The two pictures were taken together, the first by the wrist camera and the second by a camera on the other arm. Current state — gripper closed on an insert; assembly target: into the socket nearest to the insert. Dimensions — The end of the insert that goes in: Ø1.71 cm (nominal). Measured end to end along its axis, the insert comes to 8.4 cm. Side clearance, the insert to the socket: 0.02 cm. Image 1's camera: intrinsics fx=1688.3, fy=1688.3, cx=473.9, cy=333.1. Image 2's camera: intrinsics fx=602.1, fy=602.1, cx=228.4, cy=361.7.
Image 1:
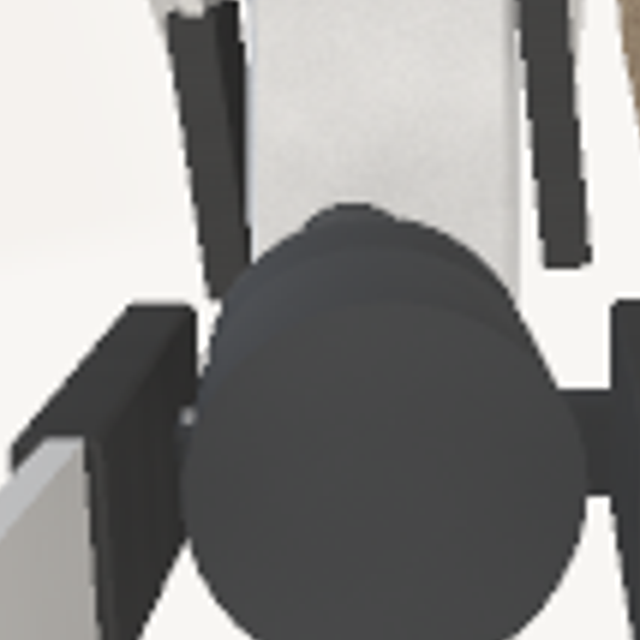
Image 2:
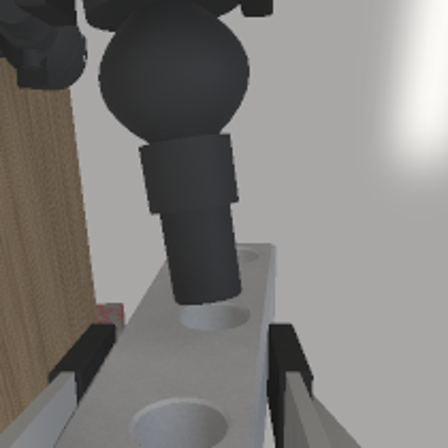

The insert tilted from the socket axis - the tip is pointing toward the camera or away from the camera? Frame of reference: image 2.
toward
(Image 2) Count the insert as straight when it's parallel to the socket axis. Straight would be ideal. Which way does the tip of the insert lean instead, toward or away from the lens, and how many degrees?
Toward the lens, 11°
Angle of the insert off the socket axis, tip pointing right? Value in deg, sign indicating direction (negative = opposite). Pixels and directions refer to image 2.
7
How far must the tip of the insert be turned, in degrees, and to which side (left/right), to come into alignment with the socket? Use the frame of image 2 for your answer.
7 degrees, left
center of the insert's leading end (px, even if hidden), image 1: (353,264)
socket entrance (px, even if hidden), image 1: (351,278)
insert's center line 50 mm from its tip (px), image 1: (369,377)
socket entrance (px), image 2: (214,315)
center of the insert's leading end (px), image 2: (208,297)
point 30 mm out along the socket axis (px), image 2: (210,197)
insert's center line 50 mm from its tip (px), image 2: (175,80)
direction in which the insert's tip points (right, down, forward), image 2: [0.14, 0.95, 0.29]
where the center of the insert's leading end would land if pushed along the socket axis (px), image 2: (209,318)
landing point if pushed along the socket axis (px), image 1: (358,261)
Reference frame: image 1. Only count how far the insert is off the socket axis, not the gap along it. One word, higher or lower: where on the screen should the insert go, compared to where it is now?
lower
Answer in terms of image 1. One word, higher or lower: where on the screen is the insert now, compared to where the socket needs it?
higher
